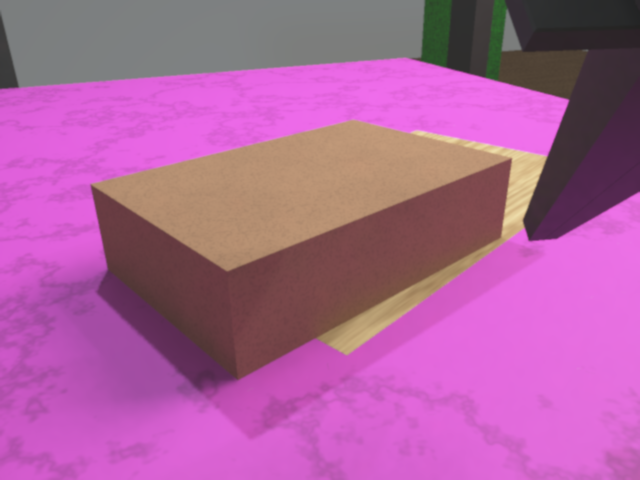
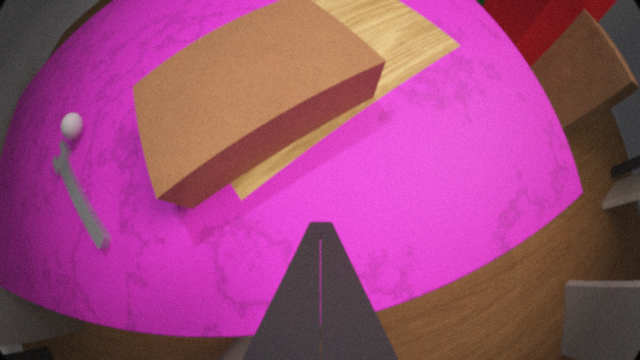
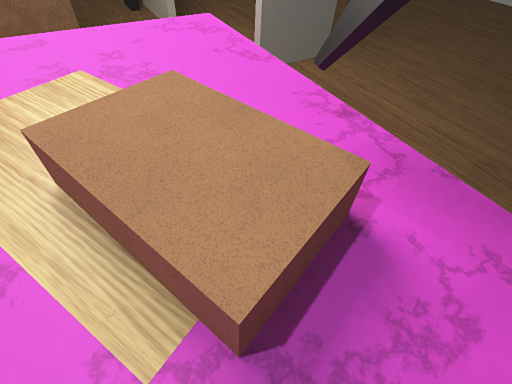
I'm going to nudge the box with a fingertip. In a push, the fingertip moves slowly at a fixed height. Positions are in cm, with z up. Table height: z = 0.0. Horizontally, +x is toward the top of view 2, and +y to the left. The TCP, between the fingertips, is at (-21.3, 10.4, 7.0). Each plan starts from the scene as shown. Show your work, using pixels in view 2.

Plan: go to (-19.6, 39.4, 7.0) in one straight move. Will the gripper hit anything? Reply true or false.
Path of the gripper's tip: (320, 227) to (57, 187)
Height above the table: 7.0 cm to 7.0 cm
Nothing is in the way.
Answer: false

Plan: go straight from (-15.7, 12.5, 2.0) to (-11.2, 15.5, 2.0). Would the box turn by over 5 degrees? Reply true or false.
Center of mass: (244, 82)
Path: (294, 159) to (263, 112)
The line of the push goes through the center of mass.
That leaves almost no lever to turn it.
Answer: false

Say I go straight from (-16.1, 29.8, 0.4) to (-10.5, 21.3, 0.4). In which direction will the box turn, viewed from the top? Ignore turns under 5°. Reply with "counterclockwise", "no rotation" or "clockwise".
Center of mass: (244, 82)
Path: (144, 172) to (214, 118)
The line of the push goes through the center of mass.
That leaves almost no lever to turn it.
Answer: no rotation

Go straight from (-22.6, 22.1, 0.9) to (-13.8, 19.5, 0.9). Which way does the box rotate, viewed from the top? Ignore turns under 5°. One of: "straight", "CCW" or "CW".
Center of mass: (244, 82)
Path: (190, 238) to (223, 145)
Looking along the push, its line passes 0.2 cm left of the center of mass.
The fingertip meets that side 50° from head-on, so it slides along it, and the force ends up left of the center of mass.
That turns it clockwise.
Answer: CW

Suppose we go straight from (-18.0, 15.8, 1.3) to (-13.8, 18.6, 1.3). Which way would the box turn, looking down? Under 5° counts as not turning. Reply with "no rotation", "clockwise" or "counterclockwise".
Center of mass: (244, 82)
Path: (255, 188) to (230, 143)
Looking along the push, its line passes 4.0 cm left of the center of mass.
Pushing on the left turns it clockwise.
Answer: clockwise

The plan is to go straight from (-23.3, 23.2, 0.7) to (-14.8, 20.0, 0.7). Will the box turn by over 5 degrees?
Center of mass: (244, 82)
Path: (181, 244) to (218, 156)
Looking along the push, its line passes 0.2 cm right of the center of mass.
The fingertip meets that side 55° from head-on, so it slides along it, and the force ends up left of the center of mass.
That turns it clockwise.
Answer: Yes
